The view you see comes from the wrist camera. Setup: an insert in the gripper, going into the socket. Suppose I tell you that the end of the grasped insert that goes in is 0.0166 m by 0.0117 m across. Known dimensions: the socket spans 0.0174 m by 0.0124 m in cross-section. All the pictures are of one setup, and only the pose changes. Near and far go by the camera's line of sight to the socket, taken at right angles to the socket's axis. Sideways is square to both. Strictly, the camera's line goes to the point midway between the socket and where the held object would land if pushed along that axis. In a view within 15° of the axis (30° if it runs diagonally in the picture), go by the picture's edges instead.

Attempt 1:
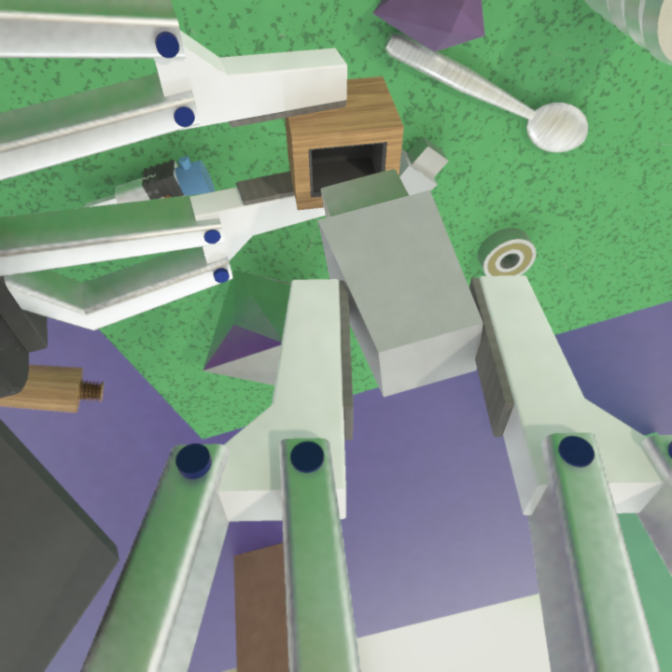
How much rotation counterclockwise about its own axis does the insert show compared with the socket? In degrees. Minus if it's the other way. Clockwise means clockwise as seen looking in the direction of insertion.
+7
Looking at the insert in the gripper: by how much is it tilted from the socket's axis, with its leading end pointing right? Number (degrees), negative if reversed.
-5
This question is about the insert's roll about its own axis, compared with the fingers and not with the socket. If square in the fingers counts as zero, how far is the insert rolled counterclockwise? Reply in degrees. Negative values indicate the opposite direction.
+7
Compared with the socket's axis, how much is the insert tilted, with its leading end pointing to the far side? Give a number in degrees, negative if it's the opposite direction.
-2
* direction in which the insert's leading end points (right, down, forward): [-0.24, -0.77, 0.59]

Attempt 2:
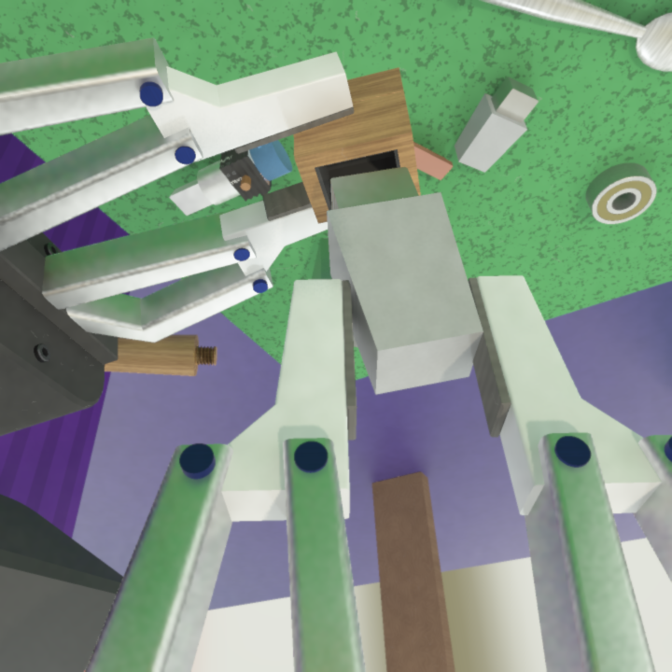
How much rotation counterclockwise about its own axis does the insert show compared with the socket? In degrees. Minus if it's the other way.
-11
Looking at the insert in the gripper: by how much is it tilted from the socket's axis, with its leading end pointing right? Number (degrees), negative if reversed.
-8
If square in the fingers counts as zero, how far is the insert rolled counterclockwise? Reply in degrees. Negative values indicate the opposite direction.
+1
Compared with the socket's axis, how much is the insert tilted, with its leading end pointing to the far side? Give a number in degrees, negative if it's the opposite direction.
+1
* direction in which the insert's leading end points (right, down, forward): [-0.19, -0.80, 0.56]

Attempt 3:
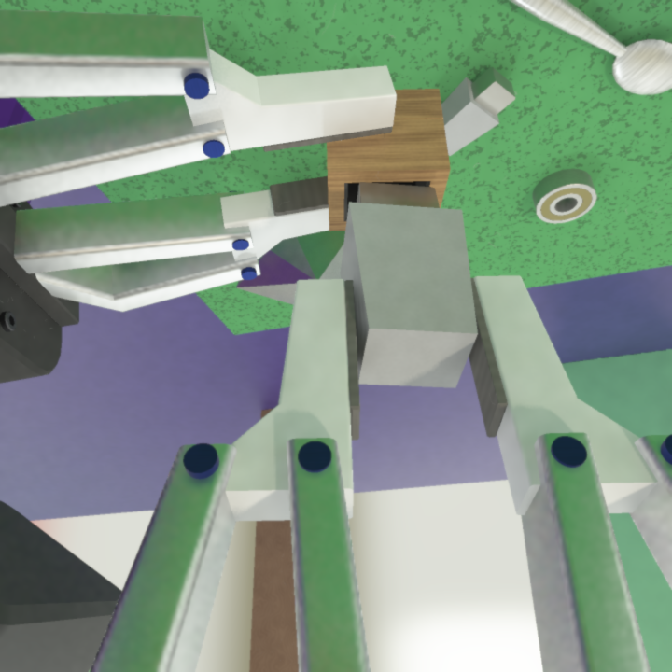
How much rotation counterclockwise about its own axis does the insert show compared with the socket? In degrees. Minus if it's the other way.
-6
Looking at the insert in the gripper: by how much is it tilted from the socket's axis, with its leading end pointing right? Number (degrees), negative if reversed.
-2
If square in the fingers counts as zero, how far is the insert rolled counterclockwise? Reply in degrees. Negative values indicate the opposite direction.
-6
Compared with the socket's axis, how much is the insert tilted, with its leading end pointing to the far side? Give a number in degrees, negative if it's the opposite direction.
+18
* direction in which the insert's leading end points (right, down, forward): [-0.02, -0.74, 0.68]

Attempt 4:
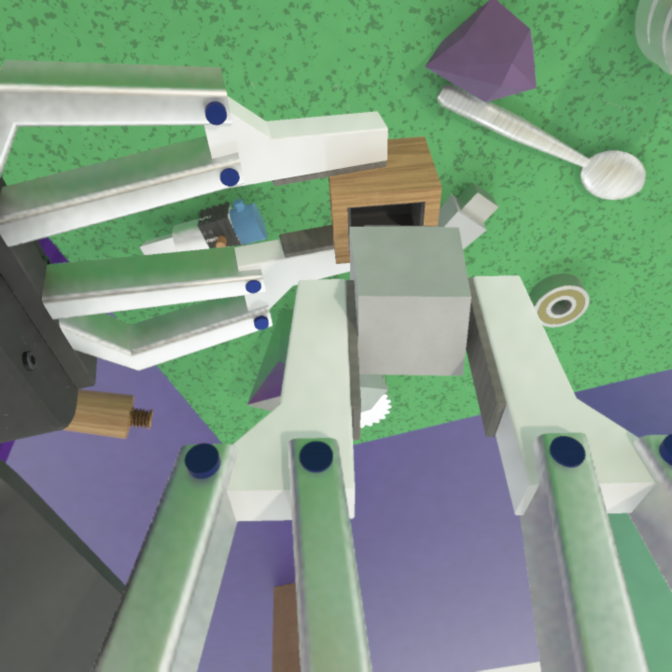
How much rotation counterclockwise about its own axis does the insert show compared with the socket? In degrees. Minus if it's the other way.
-2
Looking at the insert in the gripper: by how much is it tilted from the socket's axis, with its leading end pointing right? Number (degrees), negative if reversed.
+1
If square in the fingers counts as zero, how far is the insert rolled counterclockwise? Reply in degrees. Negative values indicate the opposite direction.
0
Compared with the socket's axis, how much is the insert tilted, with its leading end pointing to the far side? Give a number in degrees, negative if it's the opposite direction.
+22
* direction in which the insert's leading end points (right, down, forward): [0.05, -0.46, 0.89]

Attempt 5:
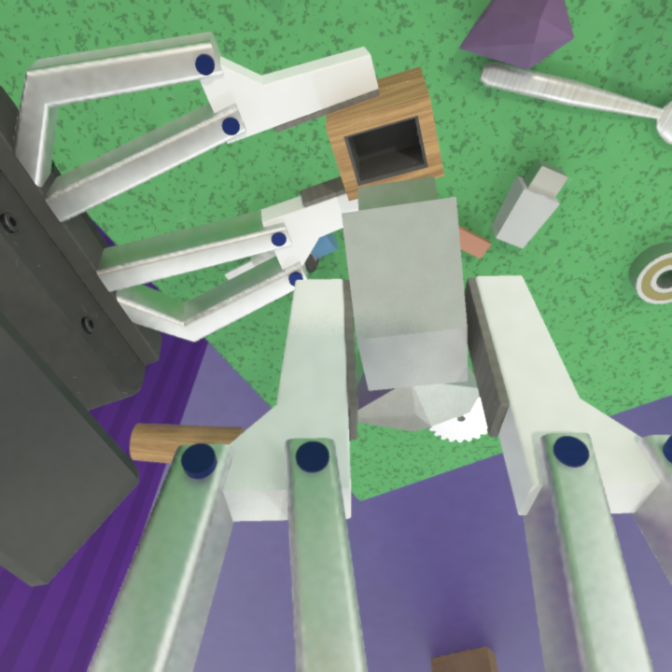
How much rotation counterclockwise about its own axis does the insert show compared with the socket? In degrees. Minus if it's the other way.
-7
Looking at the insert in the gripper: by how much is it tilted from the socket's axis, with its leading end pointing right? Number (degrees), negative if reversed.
+1
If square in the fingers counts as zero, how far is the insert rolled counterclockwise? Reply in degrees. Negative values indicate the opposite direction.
+10
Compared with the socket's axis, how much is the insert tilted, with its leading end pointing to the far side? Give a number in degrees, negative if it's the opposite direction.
-8
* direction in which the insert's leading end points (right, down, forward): [0.01, -0.76, 0.66]

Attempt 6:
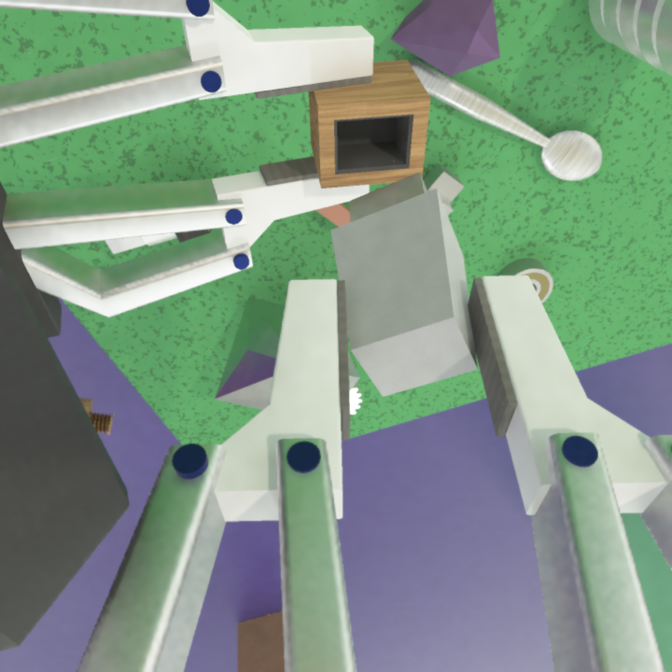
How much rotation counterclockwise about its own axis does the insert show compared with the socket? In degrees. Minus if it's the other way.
+25
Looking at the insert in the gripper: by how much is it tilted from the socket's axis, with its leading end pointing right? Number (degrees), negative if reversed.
+7
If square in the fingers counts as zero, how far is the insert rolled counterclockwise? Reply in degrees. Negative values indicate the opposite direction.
+25
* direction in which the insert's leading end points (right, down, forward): [-0.02, -0.74, 0.68]

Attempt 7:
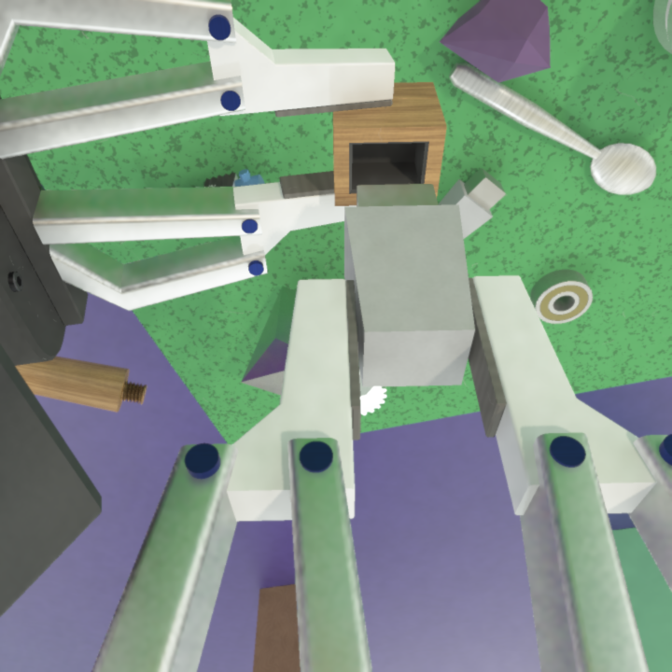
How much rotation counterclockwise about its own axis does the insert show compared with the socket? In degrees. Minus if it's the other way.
0
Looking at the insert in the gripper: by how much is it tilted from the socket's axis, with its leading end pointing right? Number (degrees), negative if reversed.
0
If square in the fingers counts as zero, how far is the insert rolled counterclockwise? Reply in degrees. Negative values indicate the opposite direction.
0
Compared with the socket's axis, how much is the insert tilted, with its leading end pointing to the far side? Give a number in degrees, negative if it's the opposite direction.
0
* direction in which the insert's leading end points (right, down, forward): [-0.02, -0.74, 0.68]

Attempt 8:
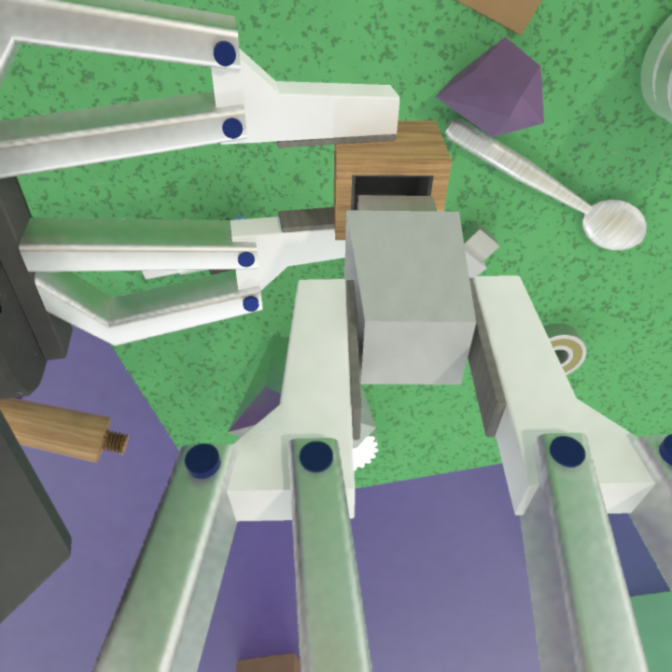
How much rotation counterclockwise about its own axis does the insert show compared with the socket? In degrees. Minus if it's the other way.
0
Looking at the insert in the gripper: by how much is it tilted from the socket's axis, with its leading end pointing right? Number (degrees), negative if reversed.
+1
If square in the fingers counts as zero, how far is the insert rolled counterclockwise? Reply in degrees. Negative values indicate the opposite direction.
-2
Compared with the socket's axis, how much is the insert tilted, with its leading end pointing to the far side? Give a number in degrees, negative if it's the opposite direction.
0
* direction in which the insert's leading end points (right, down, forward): [-0.01, -0.67, 0.75]
